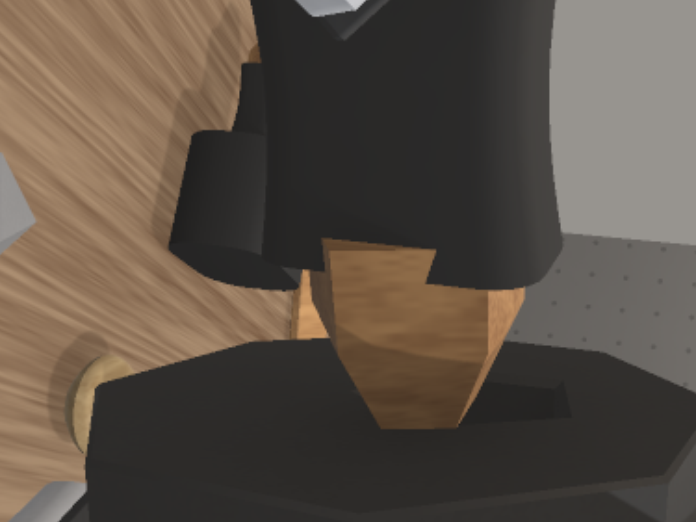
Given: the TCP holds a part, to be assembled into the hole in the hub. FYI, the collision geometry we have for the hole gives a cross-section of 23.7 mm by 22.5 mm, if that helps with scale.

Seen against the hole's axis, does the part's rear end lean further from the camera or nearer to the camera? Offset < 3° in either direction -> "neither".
Nearer
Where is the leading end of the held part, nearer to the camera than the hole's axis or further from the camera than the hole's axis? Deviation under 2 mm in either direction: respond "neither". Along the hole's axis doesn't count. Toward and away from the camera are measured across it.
Nearer
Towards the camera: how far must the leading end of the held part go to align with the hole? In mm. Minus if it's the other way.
-9
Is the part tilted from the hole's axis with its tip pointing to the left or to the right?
Right
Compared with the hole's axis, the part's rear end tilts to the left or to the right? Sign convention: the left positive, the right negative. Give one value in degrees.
2
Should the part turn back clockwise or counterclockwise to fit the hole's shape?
counterclockwise
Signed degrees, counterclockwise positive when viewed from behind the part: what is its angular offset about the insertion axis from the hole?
-15
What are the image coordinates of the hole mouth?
[470, 394]
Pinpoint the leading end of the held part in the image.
[420, 403]
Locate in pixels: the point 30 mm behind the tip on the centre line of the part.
[409, 105]
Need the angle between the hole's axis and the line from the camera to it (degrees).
75°
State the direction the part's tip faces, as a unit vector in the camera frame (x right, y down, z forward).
[-0.01, 0.89, 0.46]
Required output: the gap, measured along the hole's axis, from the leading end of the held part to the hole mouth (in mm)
1 mm
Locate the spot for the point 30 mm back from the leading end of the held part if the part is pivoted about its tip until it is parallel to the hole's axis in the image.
[422, 100]
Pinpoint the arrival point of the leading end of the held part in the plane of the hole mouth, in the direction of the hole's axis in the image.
[420, 417]
